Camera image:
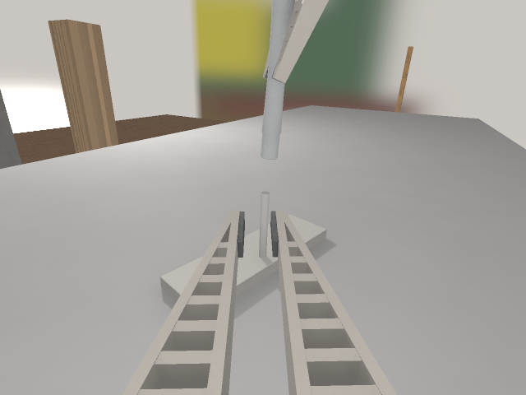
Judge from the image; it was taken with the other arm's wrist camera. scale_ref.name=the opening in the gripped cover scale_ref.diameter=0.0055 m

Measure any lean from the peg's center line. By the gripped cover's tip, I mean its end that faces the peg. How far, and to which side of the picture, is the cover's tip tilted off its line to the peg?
3° to the left
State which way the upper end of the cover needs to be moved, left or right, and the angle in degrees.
Left, 3 degrees
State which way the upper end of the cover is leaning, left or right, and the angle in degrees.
Right, 3 degrees
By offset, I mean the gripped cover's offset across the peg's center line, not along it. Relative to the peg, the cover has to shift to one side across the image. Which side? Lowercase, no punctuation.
left
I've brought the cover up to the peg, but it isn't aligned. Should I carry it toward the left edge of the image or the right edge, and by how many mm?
The left edge, 1.3 mm
